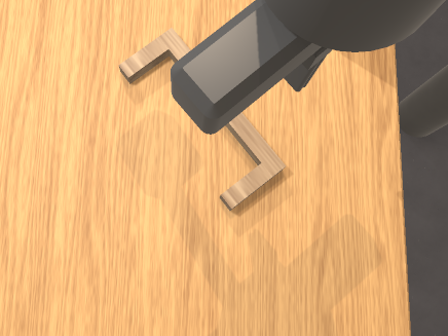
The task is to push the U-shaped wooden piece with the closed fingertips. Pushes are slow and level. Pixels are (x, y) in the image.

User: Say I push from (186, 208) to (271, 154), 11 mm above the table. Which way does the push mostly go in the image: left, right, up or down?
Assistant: right

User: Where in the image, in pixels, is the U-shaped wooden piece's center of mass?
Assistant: (210, 109)

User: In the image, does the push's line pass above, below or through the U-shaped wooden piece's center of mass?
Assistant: Below it

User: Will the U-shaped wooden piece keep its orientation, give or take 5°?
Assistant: No
